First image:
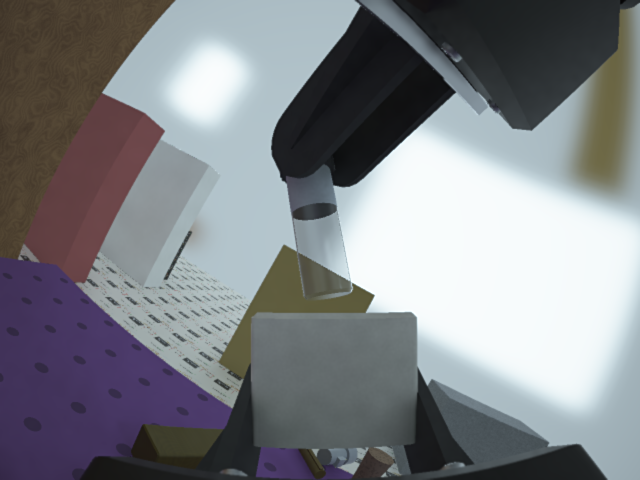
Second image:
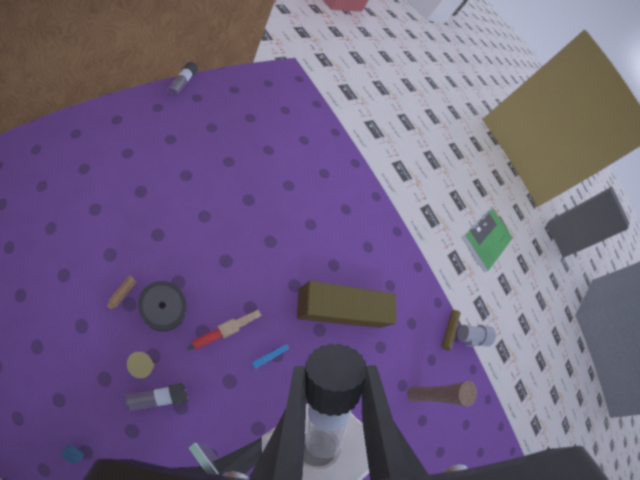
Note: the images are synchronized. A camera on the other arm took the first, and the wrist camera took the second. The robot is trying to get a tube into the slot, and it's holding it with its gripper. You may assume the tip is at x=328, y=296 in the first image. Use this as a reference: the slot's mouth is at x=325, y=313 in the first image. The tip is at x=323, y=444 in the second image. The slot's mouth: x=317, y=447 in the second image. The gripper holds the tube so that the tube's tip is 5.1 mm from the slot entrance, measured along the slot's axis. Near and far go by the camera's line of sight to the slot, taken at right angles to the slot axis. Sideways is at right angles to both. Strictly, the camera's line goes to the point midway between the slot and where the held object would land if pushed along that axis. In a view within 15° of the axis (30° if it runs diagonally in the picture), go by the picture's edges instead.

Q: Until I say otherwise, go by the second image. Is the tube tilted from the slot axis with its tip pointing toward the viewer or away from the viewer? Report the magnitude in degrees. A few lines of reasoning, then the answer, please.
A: Tip at x=323, y=444
50 mm back along its center line: x=335, y=375
If it were straight, that would be at x=349, y=397
The difference has a component of 14.9 px away from the viewer
At about 2.91 px/mm, that's 14.9 / 2.91 = 5.1 mm
Its back end leans asin(5.1 / 50) = 6° that way, so its tip points toward the viewer
Answer: 6° toward

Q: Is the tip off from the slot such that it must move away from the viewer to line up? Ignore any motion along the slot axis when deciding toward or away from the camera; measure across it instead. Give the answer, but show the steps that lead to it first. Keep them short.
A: The second image: tip at x=323, y=444, slot at x=317, y=447
The first image: tip at x=328, y=296, slot at x=325, y=313
Let g be the gap along the axis, d the offset away from the second image's camera, and s the offset to the right in the second image
s ≈ 1.6 mm
In the second image it looks 2.4 mm out along the axis: 0.3 g + 0.95 d - 0.02 s = 2.4
In the first image it looks 5.1 mm out along the axis: 1.0 g = 5.1
Solving: g = 5.1 mm, d = 0.9 mm
Answer: no

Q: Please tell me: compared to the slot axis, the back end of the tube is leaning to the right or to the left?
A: left
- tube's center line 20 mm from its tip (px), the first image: x=318, y=232
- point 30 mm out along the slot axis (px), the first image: x=324, y=214
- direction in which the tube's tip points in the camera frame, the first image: [0.16, 0.95, -0.26]
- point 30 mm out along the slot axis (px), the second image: x=328, y=425
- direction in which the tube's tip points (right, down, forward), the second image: [-0.06, 0.86, 0.51]
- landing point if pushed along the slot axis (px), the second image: x=321, y=447
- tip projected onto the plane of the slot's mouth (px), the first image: x=328, y=313
